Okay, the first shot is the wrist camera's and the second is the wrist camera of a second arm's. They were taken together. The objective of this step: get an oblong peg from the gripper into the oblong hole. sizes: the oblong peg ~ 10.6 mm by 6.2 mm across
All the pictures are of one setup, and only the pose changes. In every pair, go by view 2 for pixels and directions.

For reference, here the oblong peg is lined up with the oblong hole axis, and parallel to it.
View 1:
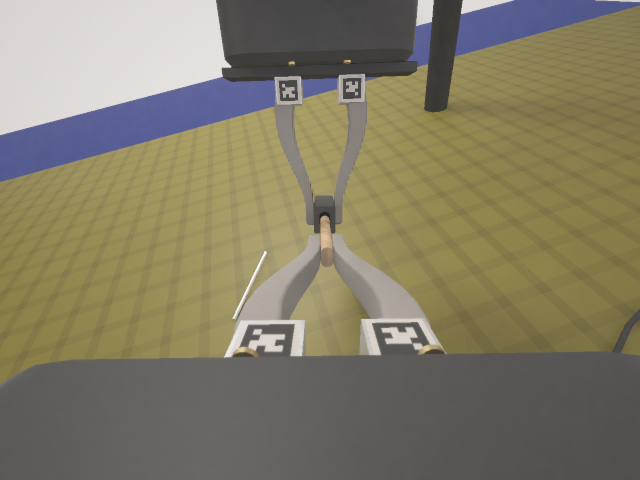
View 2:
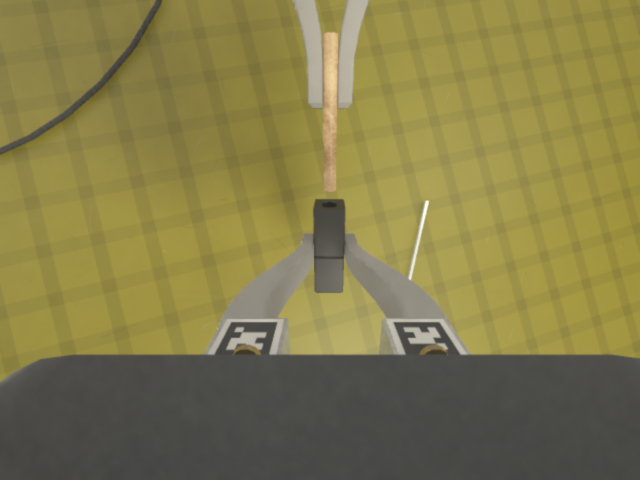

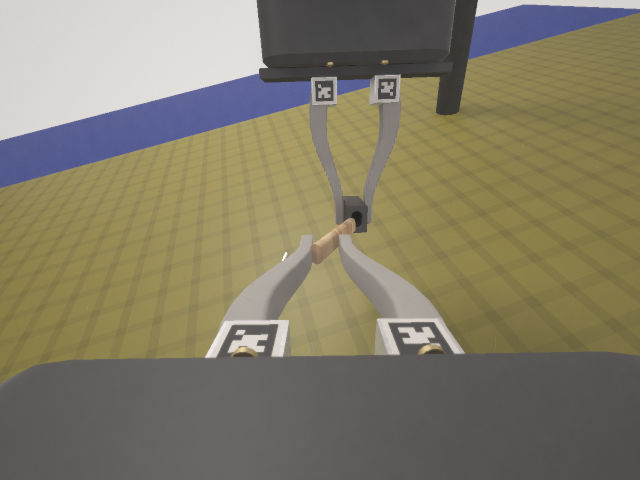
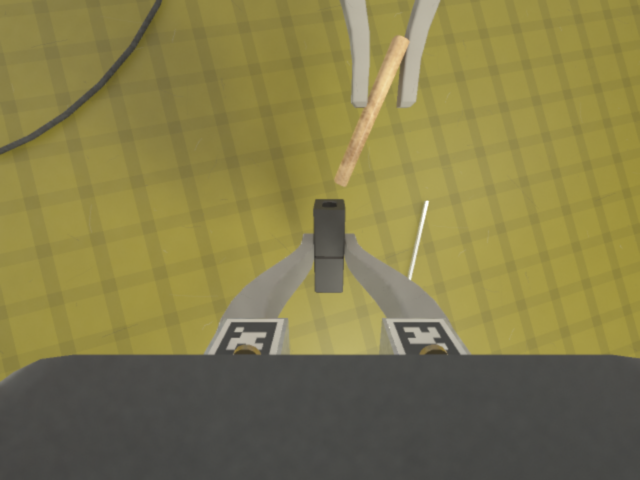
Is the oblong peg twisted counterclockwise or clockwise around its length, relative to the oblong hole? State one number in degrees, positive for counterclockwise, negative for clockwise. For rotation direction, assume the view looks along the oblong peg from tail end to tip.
+5
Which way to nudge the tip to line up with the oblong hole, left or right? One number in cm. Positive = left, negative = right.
+0.52
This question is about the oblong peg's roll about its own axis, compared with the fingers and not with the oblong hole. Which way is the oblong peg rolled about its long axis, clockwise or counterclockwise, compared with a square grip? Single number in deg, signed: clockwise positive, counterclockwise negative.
-5
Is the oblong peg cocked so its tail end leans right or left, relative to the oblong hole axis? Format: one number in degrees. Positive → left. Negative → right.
-22
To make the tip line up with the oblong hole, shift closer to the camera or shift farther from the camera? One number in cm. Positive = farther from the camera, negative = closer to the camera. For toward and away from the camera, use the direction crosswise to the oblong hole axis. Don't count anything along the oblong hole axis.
-0.15
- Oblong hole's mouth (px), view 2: (329, 204)
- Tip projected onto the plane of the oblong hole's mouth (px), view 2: (339, 203)

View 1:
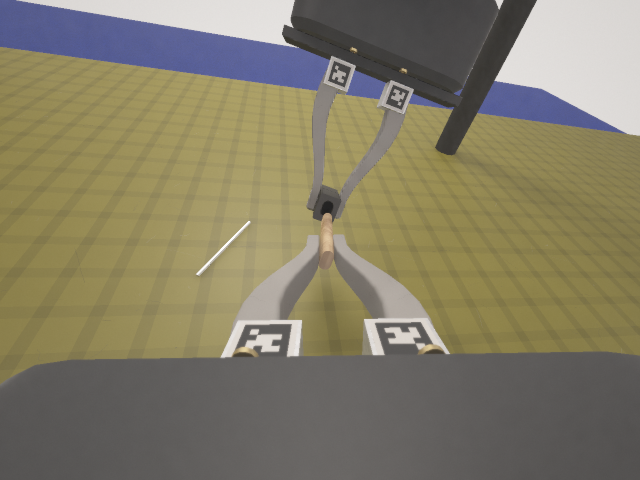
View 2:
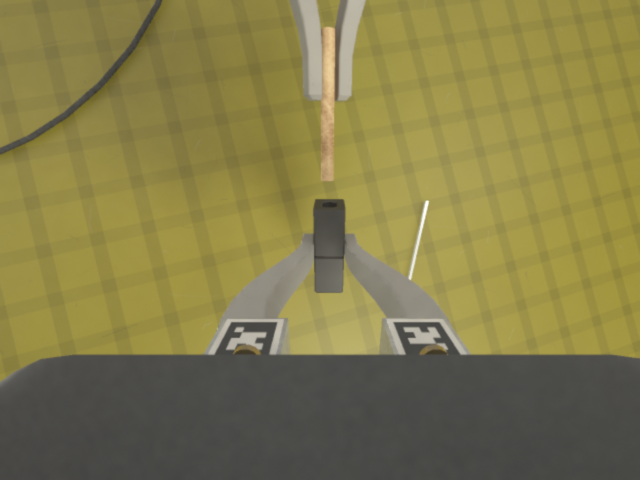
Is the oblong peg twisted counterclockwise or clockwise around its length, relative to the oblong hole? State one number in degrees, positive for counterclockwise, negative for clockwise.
+1
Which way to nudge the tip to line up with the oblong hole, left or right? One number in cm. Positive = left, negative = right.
-0.12
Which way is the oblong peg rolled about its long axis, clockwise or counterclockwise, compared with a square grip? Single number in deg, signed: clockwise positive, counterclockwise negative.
+20
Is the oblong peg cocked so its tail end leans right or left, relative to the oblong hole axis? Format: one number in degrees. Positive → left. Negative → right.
0
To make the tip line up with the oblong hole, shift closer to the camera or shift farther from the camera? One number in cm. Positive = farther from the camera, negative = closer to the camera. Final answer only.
-0.50
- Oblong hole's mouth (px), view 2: (329, 204)
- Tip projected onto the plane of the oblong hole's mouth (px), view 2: (327, 201)
